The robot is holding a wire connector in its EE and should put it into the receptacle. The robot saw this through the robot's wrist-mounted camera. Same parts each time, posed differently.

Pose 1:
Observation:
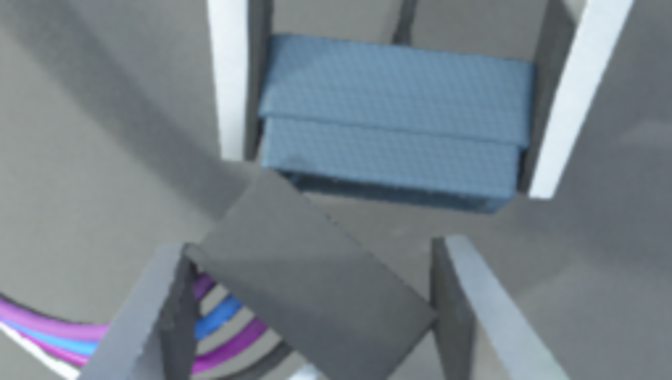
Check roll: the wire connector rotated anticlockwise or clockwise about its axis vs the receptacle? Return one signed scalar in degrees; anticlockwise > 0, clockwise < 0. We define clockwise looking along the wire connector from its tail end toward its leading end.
-1

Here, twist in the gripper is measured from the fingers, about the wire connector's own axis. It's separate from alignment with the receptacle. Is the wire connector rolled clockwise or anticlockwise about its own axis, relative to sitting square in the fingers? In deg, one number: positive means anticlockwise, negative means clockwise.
1

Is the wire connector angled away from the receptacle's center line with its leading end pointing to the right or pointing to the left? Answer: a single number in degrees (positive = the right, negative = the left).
34

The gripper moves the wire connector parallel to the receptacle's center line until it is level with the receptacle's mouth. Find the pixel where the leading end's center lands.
[361, 181]

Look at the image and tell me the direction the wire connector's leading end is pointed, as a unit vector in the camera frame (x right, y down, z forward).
[0.66, -0.75, 0.01]

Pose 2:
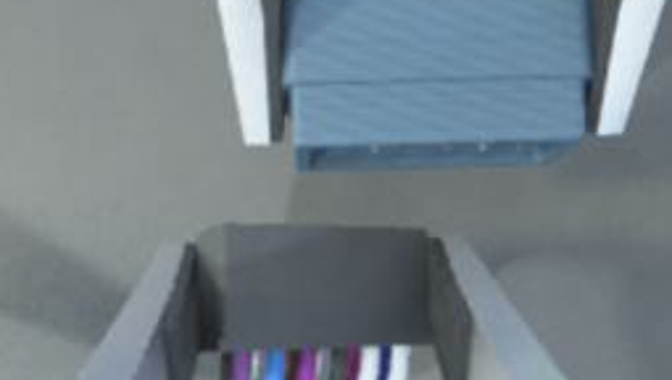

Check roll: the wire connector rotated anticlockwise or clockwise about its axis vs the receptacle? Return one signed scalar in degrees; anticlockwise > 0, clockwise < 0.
-24

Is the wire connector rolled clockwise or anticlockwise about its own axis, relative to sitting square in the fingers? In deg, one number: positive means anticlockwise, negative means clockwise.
-24

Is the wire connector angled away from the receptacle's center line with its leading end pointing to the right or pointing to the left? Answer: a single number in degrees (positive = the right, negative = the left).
-1

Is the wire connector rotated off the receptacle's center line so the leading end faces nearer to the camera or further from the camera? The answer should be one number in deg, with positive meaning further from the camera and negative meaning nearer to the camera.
0

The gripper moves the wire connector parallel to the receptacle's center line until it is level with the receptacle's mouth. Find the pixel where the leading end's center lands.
[311, 173]

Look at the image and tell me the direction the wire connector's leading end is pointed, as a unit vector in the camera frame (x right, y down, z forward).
[-0.03, -1.00, 0.06]
